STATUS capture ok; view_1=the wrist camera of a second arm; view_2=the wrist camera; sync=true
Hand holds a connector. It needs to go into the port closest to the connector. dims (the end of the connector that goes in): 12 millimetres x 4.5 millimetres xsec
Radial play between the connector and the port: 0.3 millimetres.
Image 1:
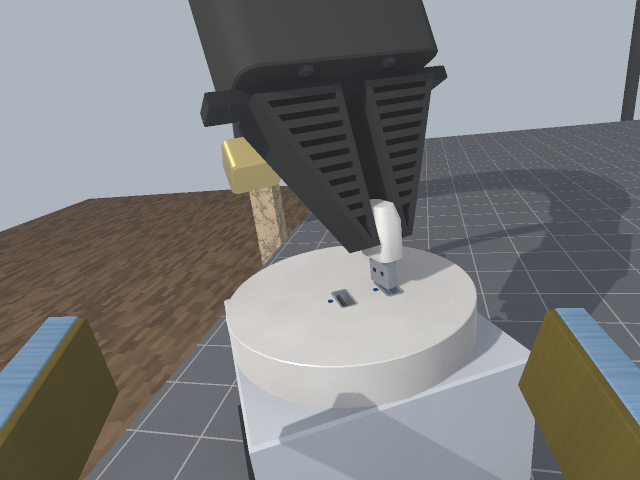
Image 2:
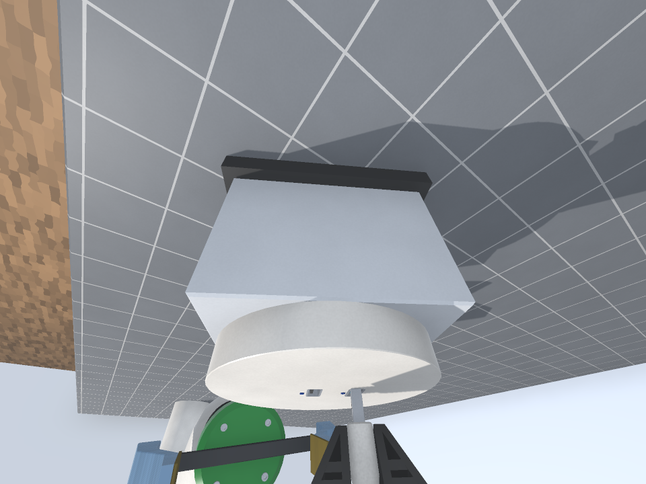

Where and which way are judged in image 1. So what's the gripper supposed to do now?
Roll the connector 10 degrees clockwise, as seen from its tail end. Move the connector 2 mm right and 3 mm towards the camera. Then slide it straight in.
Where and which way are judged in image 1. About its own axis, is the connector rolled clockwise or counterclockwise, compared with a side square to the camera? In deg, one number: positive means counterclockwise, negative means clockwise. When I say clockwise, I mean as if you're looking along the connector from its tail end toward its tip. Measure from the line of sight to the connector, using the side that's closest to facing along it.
+33
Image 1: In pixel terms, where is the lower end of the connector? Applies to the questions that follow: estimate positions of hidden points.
(383, 283)
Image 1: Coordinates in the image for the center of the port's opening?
(388, 286)
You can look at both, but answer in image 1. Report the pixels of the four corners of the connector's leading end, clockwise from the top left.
(370, 279), (380, 276), (397, 286), (388, 290)
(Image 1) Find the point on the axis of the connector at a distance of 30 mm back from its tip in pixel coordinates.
(378, 211)
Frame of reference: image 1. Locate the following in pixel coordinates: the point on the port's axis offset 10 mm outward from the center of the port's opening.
(386, 263)
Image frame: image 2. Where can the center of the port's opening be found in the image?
(354, 392)
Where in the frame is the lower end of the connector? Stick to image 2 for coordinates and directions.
(355, 391)
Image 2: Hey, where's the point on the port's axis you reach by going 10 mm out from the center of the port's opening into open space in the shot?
(357, 419)
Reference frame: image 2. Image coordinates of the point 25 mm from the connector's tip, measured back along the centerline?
(363, 468)
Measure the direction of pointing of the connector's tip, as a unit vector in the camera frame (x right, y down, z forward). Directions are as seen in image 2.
[-0.03, -0.72, 0.70]
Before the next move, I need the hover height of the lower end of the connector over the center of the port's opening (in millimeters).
0 mm
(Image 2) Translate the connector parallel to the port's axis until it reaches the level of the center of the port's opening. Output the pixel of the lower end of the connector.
(355, 391)
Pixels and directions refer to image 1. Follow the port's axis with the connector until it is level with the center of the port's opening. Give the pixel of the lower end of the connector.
(384, 283)
